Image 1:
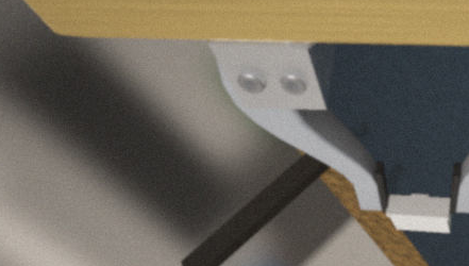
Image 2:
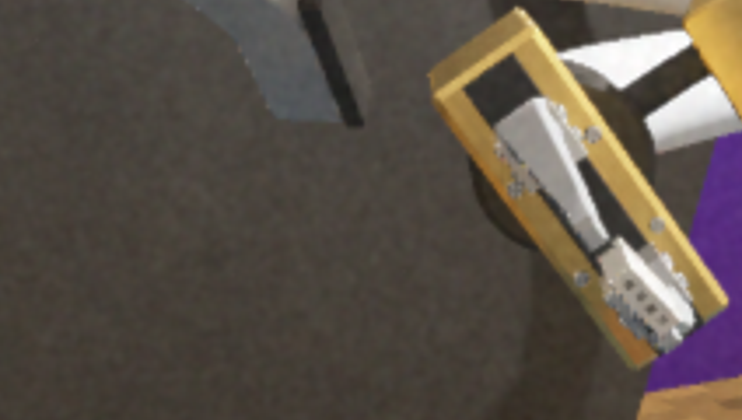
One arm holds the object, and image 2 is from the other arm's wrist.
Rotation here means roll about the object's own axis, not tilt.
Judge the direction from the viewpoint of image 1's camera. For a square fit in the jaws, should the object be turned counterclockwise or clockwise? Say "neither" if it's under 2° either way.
Counterclockwise

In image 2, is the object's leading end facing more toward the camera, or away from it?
Toward

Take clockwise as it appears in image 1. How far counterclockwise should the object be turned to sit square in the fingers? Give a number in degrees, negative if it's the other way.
6
